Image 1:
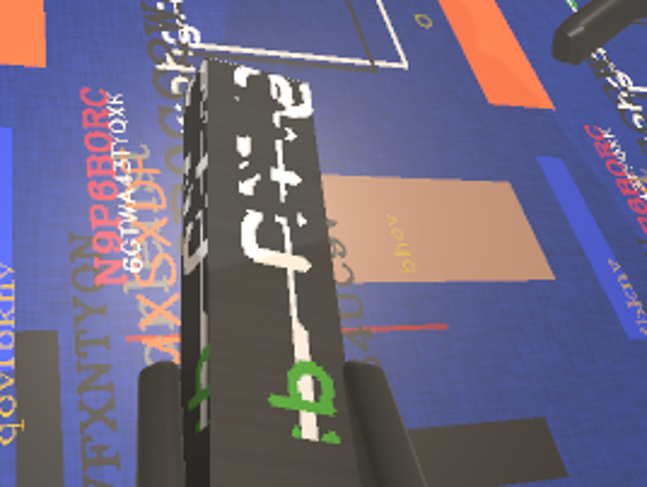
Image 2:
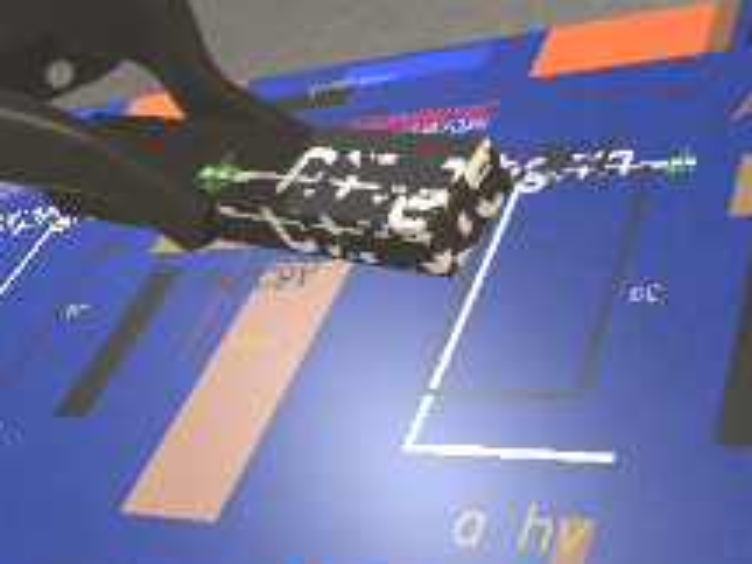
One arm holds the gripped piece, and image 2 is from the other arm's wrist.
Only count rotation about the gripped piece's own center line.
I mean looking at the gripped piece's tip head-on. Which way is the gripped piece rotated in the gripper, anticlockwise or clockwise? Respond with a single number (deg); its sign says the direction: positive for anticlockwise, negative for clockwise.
+19
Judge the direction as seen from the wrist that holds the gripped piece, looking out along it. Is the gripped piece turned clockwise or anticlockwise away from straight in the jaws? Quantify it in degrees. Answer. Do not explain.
clockwise, 19 degrees
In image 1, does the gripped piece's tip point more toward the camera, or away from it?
away
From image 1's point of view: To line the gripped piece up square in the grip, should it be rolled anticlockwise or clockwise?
anticlockwise
